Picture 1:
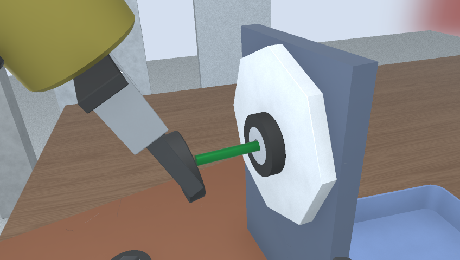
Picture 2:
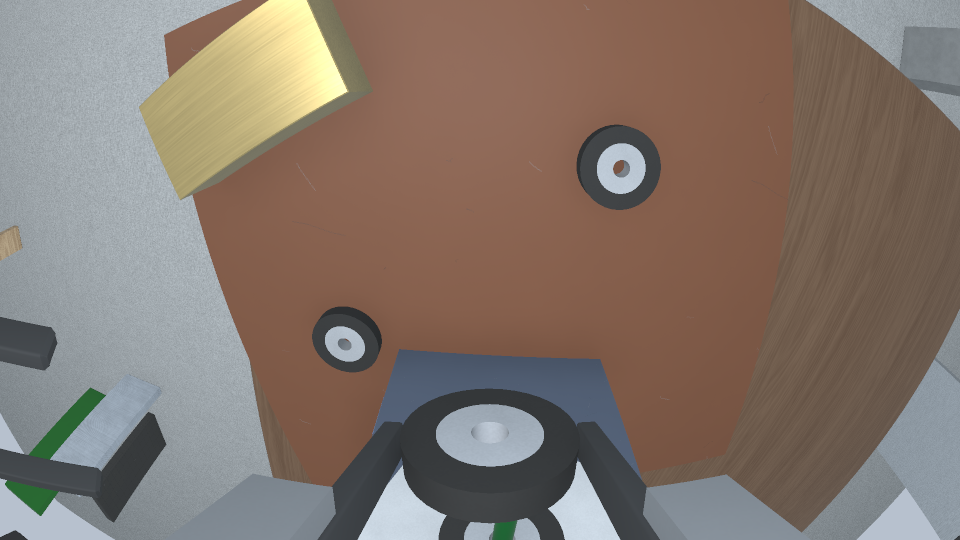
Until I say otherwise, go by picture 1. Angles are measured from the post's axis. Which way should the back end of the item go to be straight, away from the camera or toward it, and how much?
Toward the camera, 3 degrees.

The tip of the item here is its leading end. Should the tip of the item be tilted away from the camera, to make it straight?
Yes

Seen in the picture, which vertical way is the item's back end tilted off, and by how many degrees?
Down, 11°

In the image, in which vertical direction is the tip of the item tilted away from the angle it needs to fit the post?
Up

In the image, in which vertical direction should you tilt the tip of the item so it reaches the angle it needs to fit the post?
Down

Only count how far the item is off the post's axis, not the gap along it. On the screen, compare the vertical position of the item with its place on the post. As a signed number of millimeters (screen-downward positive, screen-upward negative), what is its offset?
+1 mm

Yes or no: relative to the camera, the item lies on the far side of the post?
No
